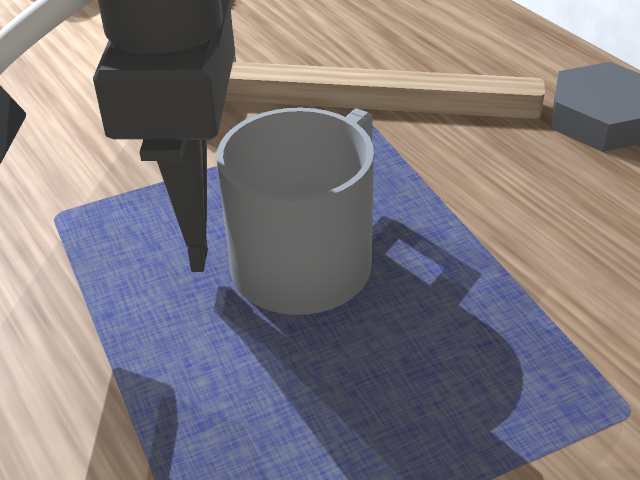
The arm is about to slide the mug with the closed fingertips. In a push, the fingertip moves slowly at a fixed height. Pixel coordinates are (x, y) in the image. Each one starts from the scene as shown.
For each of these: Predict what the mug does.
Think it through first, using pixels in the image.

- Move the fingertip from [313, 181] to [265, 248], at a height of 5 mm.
Center of mass: [304, 214]
Looking along the push, its line passes 23 mm right of the center of mass.
Pushing on the right turns it counterclockwise.
Answer: It slides, and turns counterclockwise by about 35° (seen from above).

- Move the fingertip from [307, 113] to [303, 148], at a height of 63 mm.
Center of mass: [304, 214]
Looking along the push, its line passes 1 mm right of the center of mass.
That leaves almost no lever to turn it.
Answer: It slides along with almost no turn.
